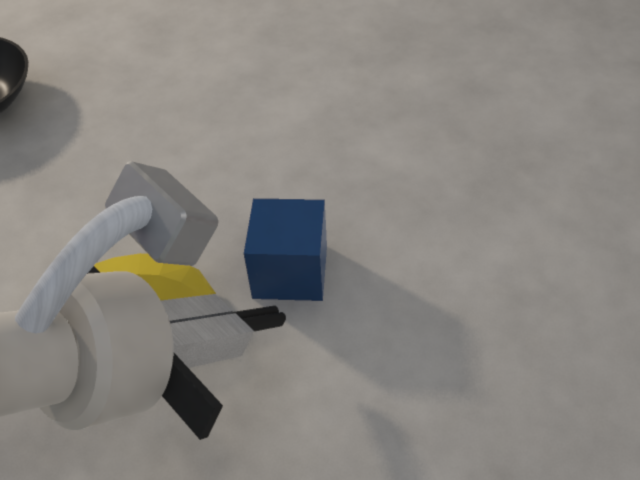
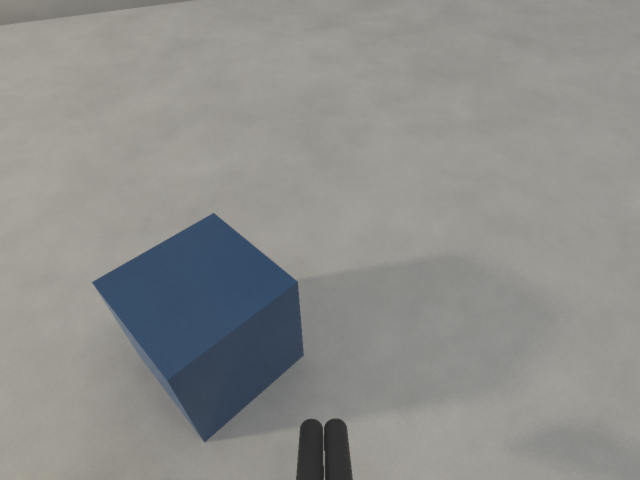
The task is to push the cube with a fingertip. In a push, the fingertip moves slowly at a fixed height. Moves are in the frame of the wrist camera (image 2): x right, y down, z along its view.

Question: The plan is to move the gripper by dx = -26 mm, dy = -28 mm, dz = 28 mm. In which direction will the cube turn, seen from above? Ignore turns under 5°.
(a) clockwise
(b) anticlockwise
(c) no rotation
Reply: b

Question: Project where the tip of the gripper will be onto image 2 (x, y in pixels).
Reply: (247, 315)

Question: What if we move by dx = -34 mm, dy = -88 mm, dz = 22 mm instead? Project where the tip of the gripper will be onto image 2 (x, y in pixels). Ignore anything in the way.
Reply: (221, 141)
